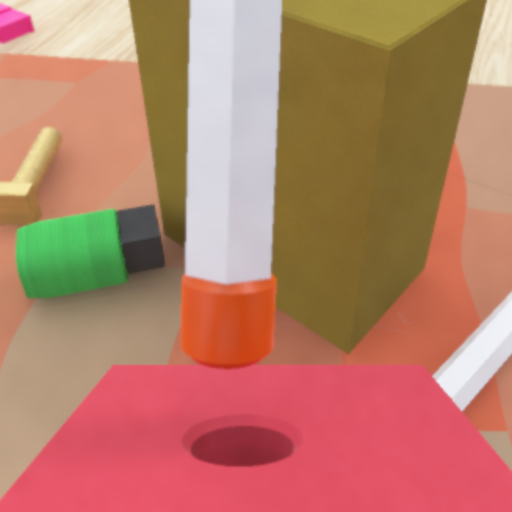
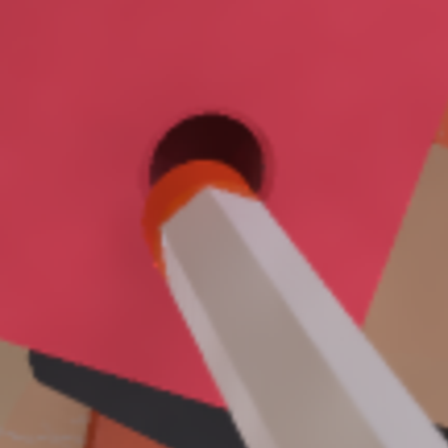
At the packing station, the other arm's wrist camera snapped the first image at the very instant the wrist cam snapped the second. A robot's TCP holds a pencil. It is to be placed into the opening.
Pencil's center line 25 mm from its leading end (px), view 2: [252, 303]
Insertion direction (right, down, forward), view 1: [0.00, 1.00, 0.02]

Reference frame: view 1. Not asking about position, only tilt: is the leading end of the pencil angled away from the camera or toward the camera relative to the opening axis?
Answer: Away

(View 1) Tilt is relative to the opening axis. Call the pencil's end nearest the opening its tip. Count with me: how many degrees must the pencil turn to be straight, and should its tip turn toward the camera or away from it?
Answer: 8 degrees, toward the camera.
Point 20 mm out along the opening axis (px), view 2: [216, 232]

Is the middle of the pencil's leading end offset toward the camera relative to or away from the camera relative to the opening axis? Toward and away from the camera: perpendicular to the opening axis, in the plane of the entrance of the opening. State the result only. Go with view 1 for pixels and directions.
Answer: Away

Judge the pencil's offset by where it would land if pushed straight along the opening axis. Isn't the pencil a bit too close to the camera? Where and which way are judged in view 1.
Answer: No
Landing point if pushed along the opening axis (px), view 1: [227, 434]
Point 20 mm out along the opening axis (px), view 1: [242, 253]

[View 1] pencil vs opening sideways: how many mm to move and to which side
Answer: 1.7 mm, right

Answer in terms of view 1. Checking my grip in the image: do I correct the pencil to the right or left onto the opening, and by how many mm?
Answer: Right, 1.7 mm
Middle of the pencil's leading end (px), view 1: [227, 352]
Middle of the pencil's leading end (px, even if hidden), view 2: [196, 212]
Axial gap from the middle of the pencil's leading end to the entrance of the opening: 9.0 mm
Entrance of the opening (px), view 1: [242, 438]
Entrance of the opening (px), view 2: [207, 172]
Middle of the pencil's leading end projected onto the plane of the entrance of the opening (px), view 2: [193, 186]

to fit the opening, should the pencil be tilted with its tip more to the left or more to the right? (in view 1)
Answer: right

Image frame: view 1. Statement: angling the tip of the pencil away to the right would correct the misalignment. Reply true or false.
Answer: true

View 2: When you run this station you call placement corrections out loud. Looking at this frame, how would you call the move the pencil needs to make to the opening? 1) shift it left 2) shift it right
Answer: 2

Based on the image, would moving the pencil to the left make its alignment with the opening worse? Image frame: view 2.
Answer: Yes
